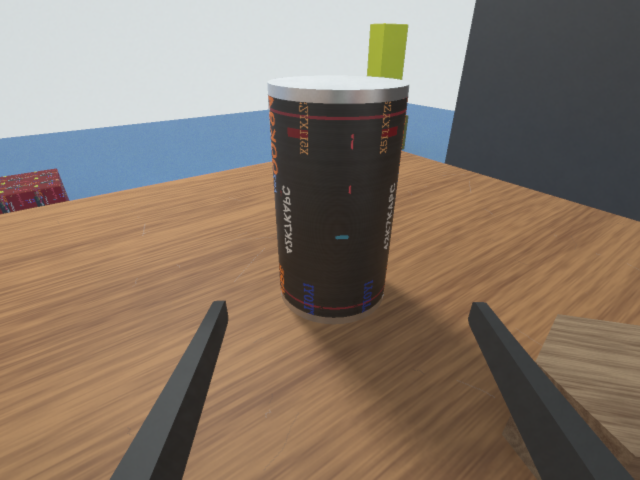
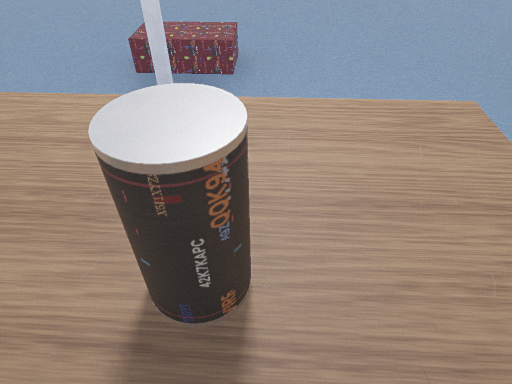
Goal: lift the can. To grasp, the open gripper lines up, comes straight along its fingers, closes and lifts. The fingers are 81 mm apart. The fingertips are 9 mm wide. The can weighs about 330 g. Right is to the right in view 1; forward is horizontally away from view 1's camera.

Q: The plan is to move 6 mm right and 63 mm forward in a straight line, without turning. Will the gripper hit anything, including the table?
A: No
